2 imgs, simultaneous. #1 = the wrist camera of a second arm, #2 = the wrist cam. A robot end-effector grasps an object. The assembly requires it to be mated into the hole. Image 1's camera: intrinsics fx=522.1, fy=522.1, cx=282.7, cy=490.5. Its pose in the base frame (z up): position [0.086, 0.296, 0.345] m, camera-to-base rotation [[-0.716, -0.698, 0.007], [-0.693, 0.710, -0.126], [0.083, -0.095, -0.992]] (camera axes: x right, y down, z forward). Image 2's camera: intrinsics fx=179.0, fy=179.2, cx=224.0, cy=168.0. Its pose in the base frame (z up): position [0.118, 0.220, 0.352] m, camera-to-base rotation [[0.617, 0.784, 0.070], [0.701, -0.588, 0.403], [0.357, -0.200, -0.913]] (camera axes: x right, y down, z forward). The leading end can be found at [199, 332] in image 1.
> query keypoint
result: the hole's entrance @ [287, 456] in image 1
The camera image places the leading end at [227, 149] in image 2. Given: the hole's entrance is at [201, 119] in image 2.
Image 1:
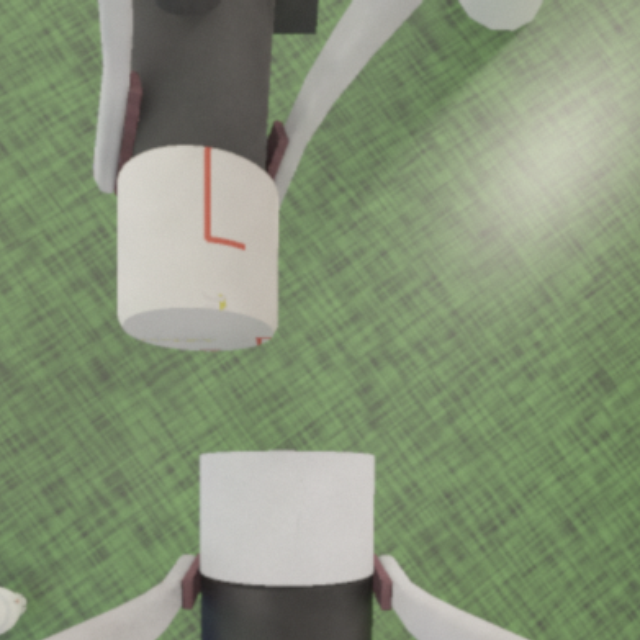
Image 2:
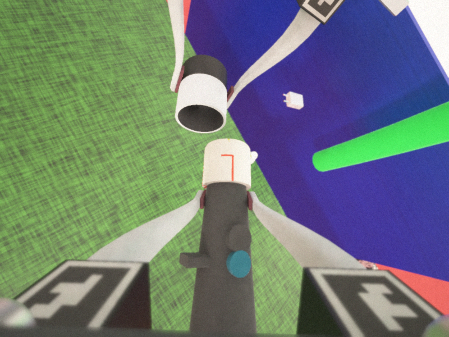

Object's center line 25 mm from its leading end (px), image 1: [199, 192]
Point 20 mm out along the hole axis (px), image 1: [287, 355]
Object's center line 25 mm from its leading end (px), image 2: [226, 188]
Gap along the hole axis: 21.9 mm
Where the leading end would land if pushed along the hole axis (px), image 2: [228, 119]
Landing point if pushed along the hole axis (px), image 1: [199, 453]

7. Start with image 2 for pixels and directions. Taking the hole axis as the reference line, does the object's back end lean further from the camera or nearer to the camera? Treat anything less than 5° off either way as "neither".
neither

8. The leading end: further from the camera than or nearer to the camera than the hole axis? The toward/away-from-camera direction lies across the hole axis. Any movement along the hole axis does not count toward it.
Nearer

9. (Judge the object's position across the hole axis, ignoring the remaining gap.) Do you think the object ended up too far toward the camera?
Yes

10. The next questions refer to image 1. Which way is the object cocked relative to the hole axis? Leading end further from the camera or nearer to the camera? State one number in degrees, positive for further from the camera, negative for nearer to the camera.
0
